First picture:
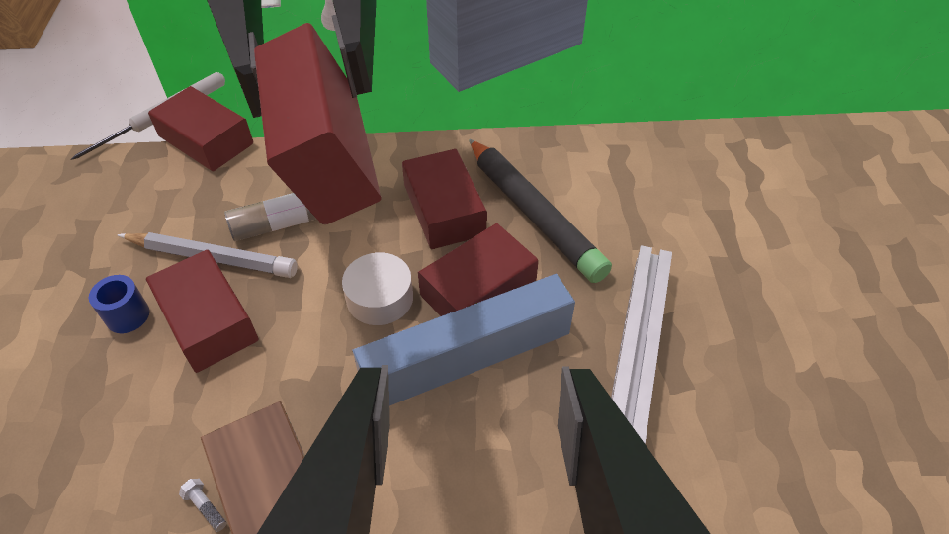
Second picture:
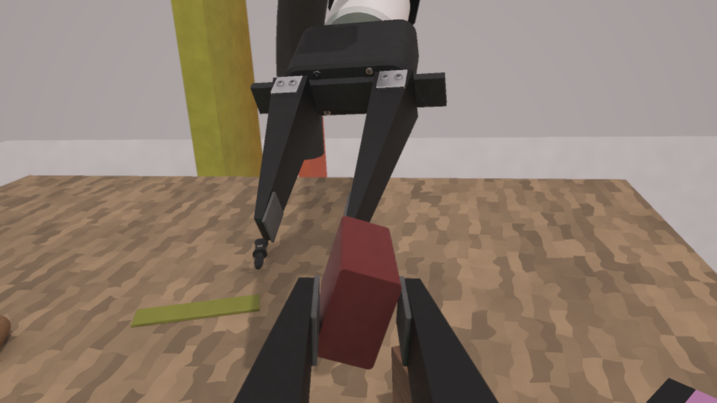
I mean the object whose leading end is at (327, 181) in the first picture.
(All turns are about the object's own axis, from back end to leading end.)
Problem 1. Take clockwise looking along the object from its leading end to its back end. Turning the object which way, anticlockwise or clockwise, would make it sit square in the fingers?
Clockwise
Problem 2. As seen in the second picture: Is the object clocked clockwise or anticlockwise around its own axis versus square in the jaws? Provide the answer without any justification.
Clockwise
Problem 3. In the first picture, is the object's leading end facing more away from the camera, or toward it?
Toward
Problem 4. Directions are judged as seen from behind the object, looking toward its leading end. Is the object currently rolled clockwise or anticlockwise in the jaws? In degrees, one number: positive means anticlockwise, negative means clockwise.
-16
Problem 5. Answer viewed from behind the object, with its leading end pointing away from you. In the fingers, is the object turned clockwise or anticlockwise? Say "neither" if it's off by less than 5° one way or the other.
Clockwise
